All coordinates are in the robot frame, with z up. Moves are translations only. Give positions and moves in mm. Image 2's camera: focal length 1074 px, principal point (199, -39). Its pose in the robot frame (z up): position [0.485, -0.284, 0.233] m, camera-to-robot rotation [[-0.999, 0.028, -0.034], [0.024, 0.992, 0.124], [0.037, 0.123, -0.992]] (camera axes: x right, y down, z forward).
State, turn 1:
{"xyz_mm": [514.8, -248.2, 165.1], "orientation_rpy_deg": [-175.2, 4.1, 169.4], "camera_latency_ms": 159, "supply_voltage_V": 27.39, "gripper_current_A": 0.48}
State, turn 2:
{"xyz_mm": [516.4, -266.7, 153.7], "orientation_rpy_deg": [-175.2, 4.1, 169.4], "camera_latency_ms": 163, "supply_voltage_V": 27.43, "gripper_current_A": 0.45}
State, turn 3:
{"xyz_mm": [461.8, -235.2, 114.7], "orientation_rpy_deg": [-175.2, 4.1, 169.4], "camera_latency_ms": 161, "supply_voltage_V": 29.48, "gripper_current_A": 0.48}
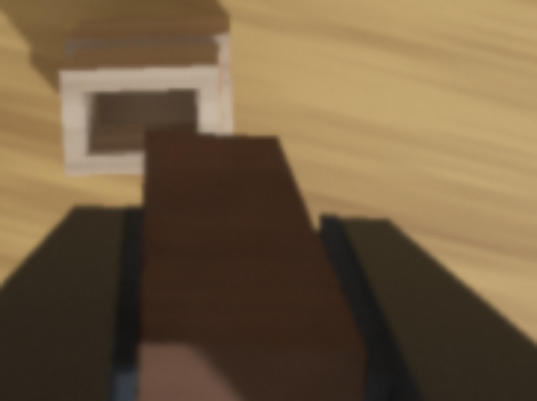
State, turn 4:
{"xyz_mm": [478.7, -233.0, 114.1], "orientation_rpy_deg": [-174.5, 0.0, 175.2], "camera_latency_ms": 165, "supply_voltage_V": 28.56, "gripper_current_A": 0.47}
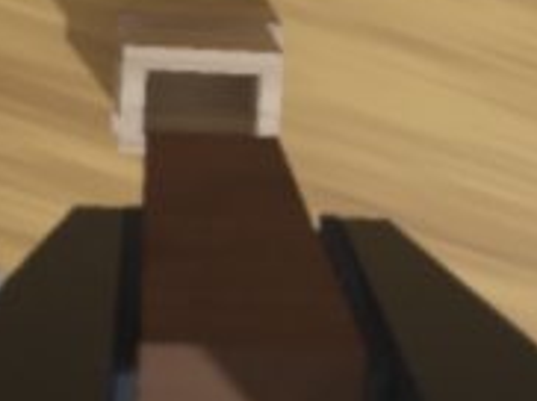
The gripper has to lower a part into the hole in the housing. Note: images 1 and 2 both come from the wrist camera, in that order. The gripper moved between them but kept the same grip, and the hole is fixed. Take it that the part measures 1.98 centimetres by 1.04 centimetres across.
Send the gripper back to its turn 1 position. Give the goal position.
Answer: [514.8, -248.2, 165.1]

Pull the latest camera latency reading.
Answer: 165 ms

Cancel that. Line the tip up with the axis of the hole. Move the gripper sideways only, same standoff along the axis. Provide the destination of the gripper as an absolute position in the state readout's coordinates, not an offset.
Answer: [478.6, -232.9, 114.1]

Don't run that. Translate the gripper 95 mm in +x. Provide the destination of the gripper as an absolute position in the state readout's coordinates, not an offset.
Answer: [573.7, -233.0, 114.1]
